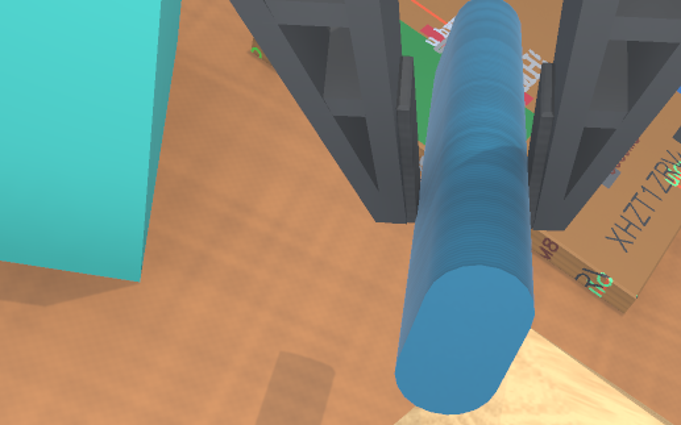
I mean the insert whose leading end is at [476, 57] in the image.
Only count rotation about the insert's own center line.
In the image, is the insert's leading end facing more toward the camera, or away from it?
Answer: Away

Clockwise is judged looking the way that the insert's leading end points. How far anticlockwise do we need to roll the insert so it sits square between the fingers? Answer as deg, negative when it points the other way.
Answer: +19

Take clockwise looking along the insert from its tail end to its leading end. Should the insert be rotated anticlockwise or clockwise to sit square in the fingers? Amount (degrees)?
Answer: Anticlockwise, 19°
